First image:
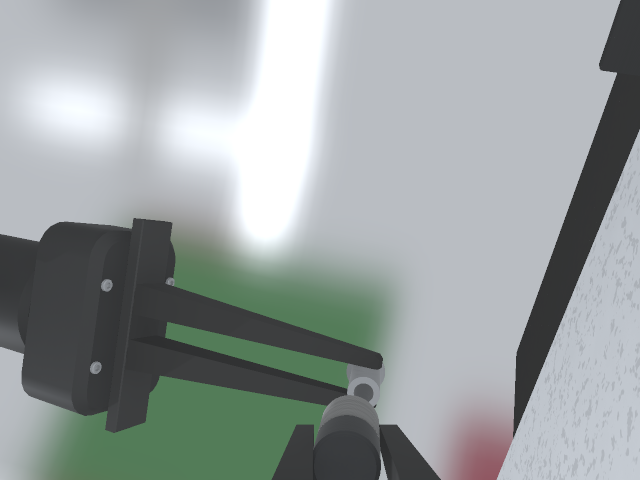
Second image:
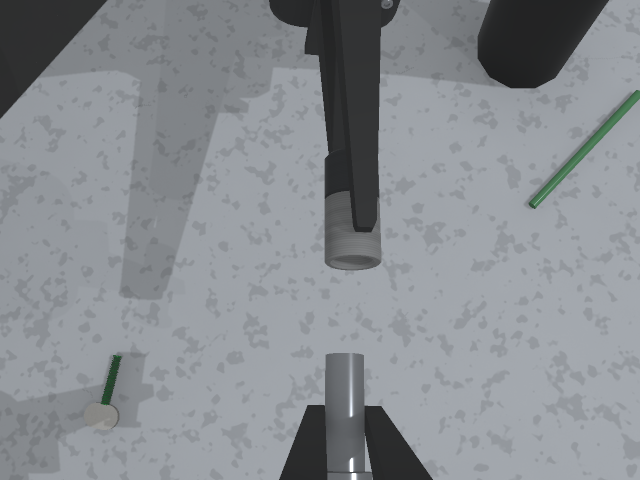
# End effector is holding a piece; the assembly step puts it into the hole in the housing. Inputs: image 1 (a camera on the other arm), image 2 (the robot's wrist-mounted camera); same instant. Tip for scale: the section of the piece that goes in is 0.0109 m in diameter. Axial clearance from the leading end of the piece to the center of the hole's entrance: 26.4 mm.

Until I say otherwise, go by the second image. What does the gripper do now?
Shift the piece 2.9 mm right and 3.0 mm to the near side. Then guide it straight in.
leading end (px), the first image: [363, 393]
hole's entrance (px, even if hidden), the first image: [350, 423]
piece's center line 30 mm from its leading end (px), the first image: [365, 372]
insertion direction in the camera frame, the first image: [-0.08, 0.00, -1.00]
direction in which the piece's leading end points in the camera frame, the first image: [-0.10, 0.01, -1.00]
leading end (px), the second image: [344, 355]
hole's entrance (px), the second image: [353, 263]
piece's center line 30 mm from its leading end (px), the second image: [344, 467]
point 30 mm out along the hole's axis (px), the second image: [355, 366]
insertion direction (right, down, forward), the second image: [0.00, -0.95, 0.32]
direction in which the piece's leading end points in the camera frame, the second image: [0.01, -0.95, 0.31]
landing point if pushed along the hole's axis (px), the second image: [343, 266]
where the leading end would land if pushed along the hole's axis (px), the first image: [362, 416]
